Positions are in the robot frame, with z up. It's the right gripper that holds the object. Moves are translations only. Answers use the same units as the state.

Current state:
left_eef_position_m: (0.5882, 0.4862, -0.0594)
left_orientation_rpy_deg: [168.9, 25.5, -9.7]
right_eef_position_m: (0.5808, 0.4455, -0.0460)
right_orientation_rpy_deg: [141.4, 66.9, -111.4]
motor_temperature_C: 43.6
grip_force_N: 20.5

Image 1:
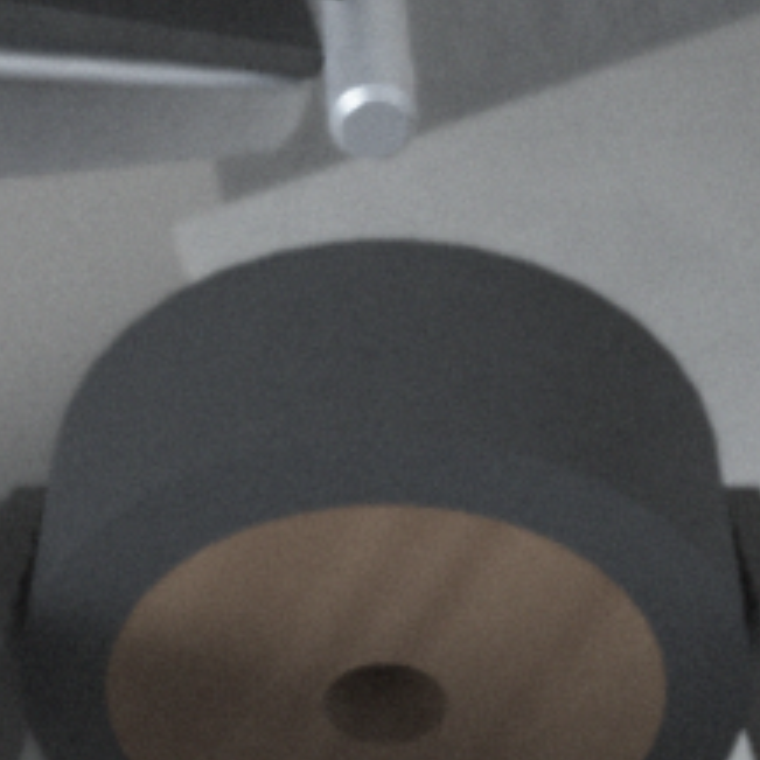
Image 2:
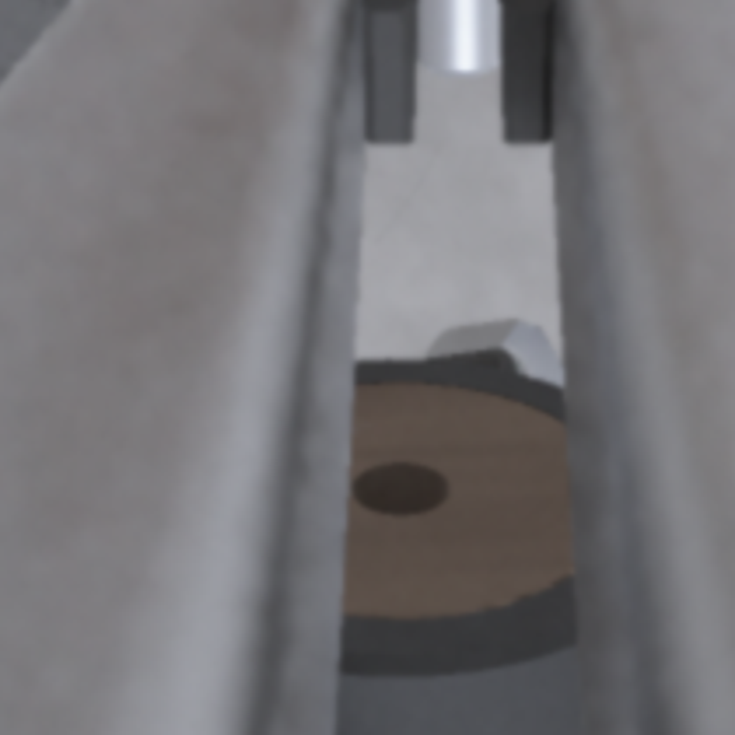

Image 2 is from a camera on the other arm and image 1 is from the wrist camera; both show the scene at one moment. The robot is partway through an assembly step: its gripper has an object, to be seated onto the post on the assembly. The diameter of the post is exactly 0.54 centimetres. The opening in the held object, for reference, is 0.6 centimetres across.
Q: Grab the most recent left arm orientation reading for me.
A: [168.9, 25.5, -9.7]
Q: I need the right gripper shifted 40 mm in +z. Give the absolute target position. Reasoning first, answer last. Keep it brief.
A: Now at (0.5808, 0.4455, -0.0460)
Move by (0.0000, 0.0000, 0.0400)
x: 0.5808 + 0.0000 = 0.5808
y: 0.4455 + 0.0000 = 0.4455
z: -0.0460 + 0.0400 = -0.0060
=> (0.5808, 0.4455, -0.0060)
